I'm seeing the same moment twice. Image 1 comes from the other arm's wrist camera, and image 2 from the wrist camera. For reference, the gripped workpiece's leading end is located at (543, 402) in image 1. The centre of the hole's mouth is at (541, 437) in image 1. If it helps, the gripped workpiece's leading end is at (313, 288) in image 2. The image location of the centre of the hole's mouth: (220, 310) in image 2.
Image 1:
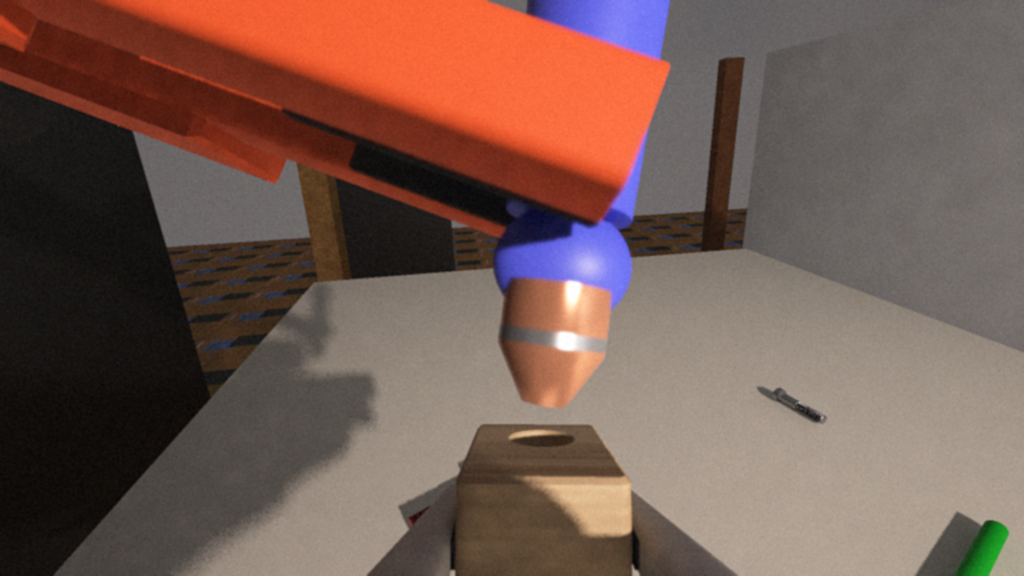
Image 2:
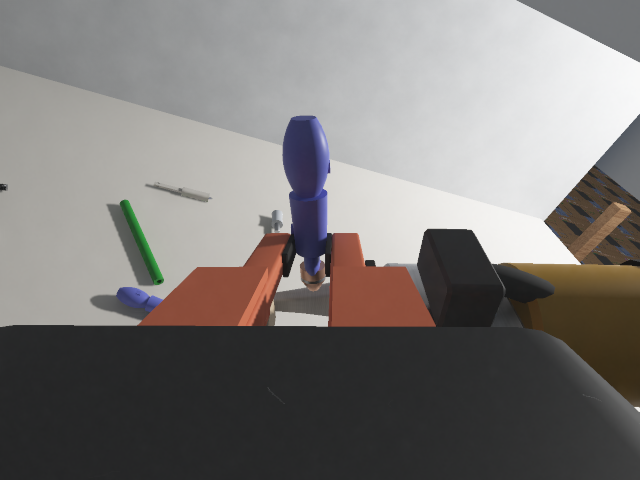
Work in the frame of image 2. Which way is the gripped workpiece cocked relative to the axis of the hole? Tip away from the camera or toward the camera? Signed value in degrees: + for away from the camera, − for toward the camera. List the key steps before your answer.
If it were straight, the gripped workpiece would be seen about 47° from end-on
It's seen about 55° from end-on
Its tail end leans 55 - 47 = 8° away from the camera, so its tip points toward the camera
Answer: -8
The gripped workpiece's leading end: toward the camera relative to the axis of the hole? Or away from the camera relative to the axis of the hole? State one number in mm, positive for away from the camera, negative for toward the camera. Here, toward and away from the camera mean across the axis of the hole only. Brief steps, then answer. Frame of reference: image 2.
Image 2: tip at (313, 288), hole at (220, 310)
Image 1: tip at (543, 402), hole at (541, 437)
Let g be the gap along the axis, d the offset away from image 2's camera, and s the offset to the right in image 2
s ≈ 44.9 mm
In image 2 it looks -1.9 mm out along the axis: 0.73 g + 0.68 d - 0.1 s = -1.9
In image 1 it looks 0.2 mm across the axis (right is positive): 0.96 d + 0.27 s = 0.2
Solving: g = 15.1 mm, d = -12.4 mm
Answer: -12.4
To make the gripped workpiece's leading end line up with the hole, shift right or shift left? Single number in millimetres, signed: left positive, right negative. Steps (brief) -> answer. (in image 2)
Tip at (313, 288), hole at (220, 310)
Gap along the axis ≈ 15.2 mm
Pushed straight in, it lands at (315, 311)
Its miss has a component of 93.2 px right
Scale that way ≈ 2.08 px/mm
Offset = 93.2 / 2.08 = 44.8 mm
Answer: 44.8
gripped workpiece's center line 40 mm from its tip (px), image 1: (591, 43)
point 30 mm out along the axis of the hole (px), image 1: (541, 291)
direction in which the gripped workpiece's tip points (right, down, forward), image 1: [-0.14, 0.99, -0.08]
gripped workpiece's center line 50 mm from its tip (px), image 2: (307, 185)
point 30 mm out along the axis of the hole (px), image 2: (208, 262)
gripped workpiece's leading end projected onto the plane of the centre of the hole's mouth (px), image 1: (543, 551)
